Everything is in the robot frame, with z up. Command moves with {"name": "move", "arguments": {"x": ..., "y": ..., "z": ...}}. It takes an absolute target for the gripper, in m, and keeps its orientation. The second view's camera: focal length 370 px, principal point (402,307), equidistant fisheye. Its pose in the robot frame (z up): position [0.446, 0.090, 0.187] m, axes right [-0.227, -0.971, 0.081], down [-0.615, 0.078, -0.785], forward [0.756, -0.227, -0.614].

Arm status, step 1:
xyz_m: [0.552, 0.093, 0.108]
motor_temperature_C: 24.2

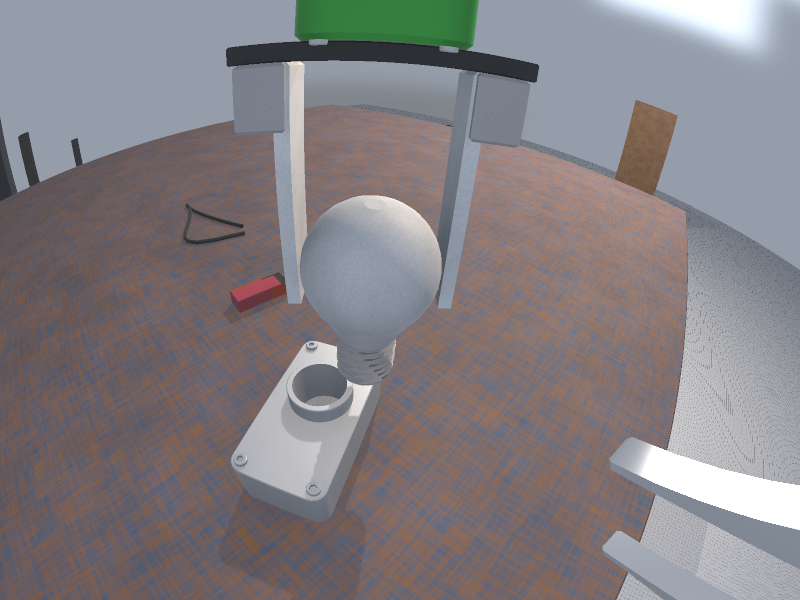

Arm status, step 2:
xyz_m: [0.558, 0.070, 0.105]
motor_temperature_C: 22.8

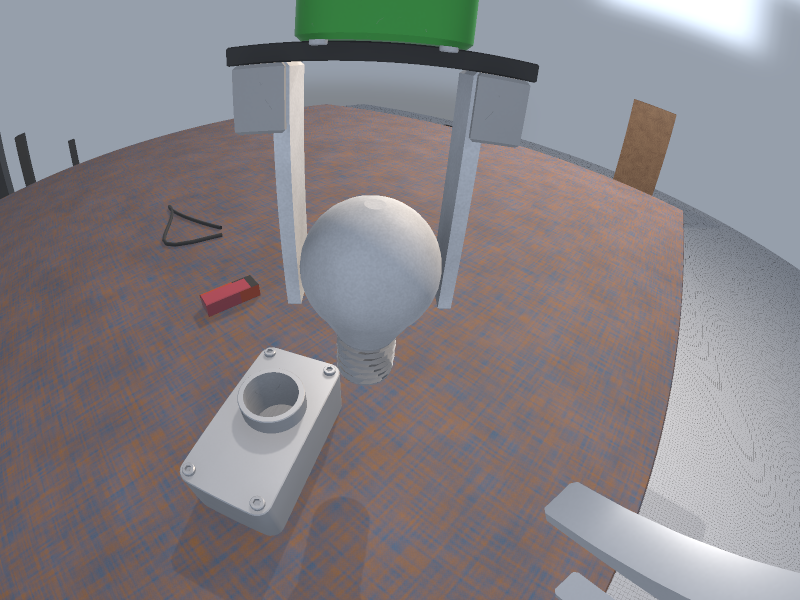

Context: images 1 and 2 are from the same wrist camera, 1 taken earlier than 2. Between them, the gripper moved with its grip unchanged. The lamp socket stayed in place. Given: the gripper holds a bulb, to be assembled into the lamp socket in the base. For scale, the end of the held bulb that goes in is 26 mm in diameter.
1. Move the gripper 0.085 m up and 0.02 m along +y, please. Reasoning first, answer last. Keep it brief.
Now at [0.558, 0.070, 0.105]
Move by [0.000, 0.020, 0.085]
x: 0.558 + 0.000 = 0.558
y: 0.070 + 0.020 = 0.090
z: 0.105 + 0.085 = 0.190
Final answer: {"name": "move", "arguments": {"x": 0.558, "y": 0.090, "z": 0.190}}
